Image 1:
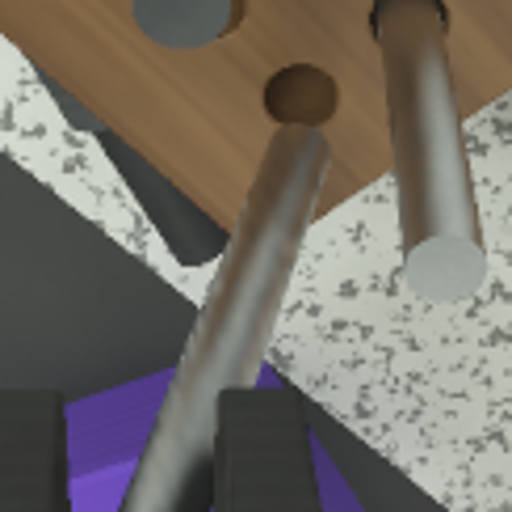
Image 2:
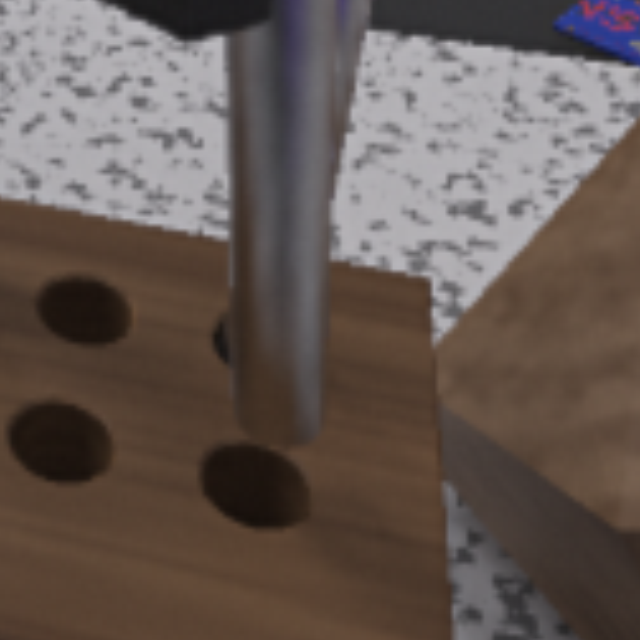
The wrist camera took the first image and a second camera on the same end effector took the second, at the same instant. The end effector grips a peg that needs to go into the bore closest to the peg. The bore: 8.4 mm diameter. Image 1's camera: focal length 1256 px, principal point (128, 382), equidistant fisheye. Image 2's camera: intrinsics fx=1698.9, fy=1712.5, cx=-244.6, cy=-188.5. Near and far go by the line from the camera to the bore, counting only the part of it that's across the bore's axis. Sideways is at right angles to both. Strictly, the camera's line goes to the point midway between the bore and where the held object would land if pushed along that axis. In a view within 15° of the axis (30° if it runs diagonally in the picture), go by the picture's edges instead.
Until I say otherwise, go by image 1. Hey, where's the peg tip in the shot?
(300, 150)
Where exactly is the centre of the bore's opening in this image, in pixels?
(301, 99)
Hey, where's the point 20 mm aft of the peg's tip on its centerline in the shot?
(256, 269)
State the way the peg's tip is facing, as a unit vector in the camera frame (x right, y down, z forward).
[0.31, -0.69, 0.65]
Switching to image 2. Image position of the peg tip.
(279, 409)
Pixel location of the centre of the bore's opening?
(256, 482)
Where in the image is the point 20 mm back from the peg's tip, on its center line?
(279, 233)
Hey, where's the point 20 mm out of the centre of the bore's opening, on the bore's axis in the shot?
(291, 289)
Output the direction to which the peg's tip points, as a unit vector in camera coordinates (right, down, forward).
[0.17, 0.81, 0.57]
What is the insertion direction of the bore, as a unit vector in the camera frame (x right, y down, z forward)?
[0.01, 0.89, 0.46]
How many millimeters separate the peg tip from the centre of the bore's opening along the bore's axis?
8.9 mm
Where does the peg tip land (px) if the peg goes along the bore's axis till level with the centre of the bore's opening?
(263, 491)
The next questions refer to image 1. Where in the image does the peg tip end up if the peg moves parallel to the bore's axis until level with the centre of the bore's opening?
(299, 106)
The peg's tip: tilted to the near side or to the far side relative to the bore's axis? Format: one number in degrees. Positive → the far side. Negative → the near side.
-1
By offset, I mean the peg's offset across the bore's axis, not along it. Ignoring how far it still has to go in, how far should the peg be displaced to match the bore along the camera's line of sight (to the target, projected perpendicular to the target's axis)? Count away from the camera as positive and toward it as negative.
-1.0 mm
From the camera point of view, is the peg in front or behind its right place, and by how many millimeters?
Behind, 1.0 mm
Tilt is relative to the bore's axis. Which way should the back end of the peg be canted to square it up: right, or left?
It should be canted right.
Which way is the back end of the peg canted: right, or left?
It's canted left.
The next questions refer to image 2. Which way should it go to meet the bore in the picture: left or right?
Left
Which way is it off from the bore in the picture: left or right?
Right
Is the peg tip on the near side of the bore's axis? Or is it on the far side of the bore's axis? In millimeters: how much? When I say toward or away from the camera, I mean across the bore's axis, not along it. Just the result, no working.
0.7 mm to the near side
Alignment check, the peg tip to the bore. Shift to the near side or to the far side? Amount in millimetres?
0.7 mm to the far side
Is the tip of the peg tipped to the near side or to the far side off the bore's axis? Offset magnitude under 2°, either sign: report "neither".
far side
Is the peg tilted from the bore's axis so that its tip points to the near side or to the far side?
far side
